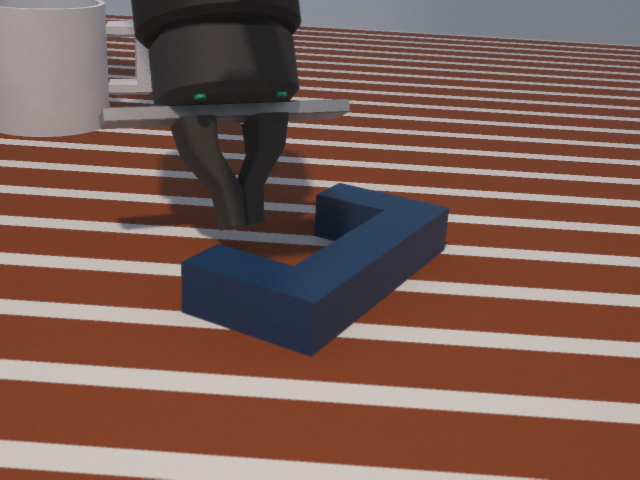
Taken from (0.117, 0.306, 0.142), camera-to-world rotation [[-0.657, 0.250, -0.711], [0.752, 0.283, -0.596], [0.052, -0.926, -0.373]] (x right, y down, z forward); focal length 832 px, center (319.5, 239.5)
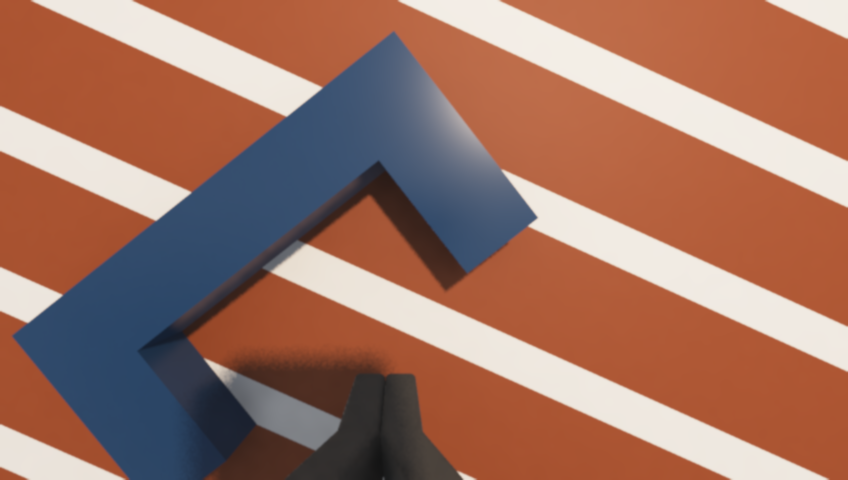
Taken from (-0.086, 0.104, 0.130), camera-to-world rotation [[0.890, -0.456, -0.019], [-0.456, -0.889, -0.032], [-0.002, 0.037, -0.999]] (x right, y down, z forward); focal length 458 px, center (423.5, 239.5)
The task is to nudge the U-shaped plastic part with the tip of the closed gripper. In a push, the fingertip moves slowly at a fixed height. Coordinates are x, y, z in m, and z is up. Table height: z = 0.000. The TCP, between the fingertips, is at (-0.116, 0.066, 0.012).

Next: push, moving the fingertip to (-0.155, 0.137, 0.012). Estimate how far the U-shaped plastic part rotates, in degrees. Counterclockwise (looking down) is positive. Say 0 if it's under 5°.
-27
